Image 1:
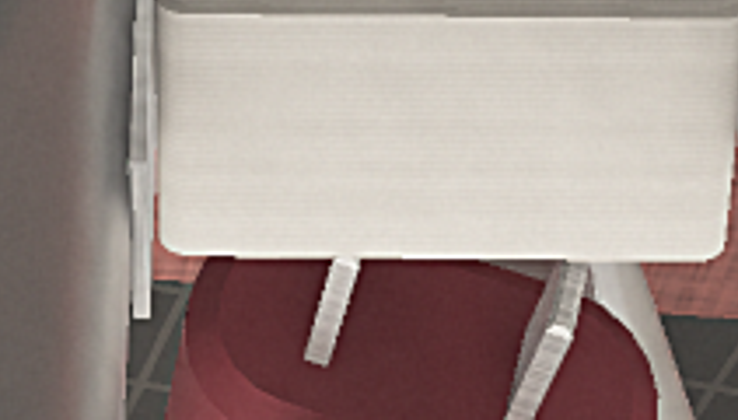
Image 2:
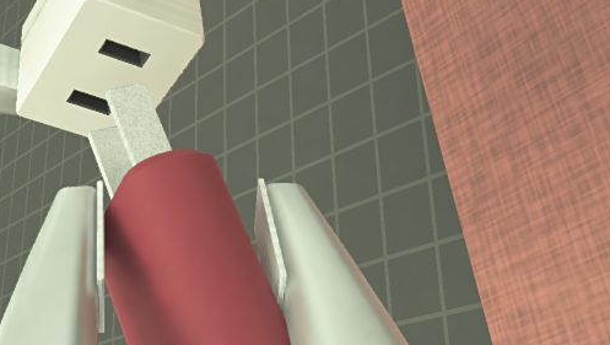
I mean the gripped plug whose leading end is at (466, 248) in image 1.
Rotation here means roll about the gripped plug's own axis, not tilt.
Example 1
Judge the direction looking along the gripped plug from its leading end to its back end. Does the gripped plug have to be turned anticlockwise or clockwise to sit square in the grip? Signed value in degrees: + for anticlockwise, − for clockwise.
-14
